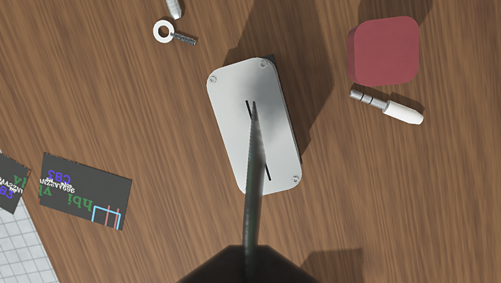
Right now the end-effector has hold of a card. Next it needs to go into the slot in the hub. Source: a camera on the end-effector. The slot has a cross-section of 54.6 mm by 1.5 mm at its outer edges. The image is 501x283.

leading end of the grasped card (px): [248, 163]
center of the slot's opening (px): [258, 141]
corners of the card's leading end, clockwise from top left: [252, 104], [254, 104], [245, 218], [243, 218]
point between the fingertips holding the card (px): [248, 254]
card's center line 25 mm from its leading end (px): [248, 184]
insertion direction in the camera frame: [0.10, -0.24, 0.96]
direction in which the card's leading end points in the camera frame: [0.00, -0.22, 0.98]
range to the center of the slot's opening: 20.3 cm
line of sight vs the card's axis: 17°
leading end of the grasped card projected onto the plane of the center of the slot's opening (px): [260, 131]
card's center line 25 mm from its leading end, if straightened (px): [241, 185]
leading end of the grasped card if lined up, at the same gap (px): [246, 178]
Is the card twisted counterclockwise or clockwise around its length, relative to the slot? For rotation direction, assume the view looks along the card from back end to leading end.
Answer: clockwise
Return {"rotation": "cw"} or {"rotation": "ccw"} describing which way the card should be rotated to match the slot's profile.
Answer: {"rotation": "ccw"}
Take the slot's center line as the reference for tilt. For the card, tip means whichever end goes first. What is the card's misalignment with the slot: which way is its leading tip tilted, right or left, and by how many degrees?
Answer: Left, 6 degrees
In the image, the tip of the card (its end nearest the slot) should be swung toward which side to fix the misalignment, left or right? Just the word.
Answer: right
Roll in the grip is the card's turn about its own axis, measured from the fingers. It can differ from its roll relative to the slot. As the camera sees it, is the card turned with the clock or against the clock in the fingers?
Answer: with
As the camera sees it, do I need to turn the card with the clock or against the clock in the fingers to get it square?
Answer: against
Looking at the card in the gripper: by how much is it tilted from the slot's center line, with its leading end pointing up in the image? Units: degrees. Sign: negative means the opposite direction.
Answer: -1
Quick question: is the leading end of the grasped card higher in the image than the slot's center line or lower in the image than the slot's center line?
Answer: higher
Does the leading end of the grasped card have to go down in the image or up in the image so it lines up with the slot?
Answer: down
